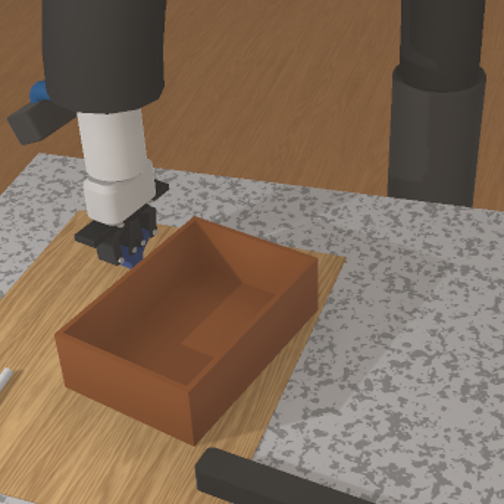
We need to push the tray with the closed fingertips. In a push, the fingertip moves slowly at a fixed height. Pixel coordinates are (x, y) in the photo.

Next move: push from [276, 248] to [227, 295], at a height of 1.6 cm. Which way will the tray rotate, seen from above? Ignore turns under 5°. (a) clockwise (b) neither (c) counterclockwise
b
